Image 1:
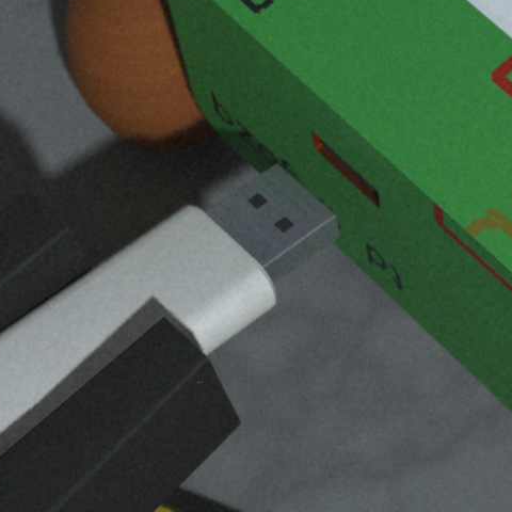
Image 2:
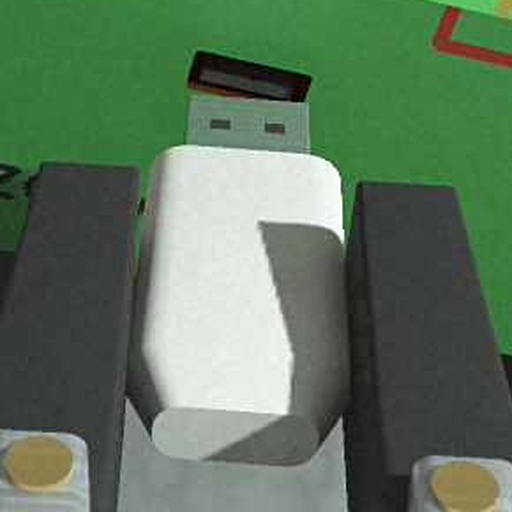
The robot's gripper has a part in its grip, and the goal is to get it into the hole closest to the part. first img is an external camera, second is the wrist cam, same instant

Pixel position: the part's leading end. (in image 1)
[308, 199]
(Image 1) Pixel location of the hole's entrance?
[345, 169]
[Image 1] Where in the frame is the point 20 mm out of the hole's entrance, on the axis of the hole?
[226, 270]
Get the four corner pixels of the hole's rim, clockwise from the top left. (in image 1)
[311, 129], [378, 191], [380, 209], [314, 148]
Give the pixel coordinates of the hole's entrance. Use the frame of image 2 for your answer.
[248, 81]
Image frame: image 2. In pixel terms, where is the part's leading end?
[246, 117]
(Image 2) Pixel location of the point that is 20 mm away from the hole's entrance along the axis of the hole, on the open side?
[248, 205]
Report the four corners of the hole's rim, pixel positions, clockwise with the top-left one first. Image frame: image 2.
[196, 49], [313, 76], [299, 113], [184, 87]
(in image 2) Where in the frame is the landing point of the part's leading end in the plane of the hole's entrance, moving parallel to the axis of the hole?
[247, 81]
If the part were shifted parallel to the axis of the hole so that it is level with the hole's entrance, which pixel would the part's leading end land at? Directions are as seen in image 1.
[344, 168]
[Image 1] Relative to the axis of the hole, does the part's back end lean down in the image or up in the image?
Up
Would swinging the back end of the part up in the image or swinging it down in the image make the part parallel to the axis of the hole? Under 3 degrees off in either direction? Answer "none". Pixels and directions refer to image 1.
Down
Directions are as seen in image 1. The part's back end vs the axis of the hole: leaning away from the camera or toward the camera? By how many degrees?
Toward, 4 degrees
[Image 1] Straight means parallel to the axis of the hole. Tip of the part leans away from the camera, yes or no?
Yes
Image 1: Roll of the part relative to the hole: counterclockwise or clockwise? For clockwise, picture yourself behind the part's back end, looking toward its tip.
Counterclockwise
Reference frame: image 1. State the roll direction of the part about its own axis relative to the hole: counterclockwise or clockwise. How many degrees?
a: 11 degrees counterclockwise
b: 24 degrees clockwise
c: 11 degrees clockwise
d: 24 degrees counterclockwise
a
